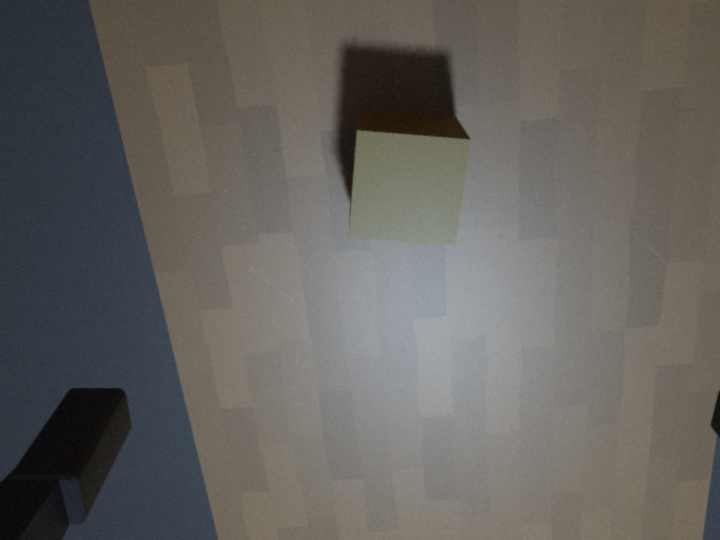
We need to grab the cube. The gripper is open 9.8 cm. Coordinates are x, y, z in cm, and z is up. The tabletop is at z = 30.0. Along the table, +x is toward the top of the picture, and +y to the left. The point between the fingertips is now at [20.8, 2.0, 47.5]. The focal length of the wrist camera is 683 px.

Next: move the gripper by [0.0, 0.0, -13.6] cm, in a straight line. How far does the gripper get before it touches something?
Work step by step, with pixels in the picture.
Path of the gripper's tip: [421, 407] to [389, 179]
Height above the table: 17.5 cm to 3.9 cm
Nothing is in the way.
Answer: All the way
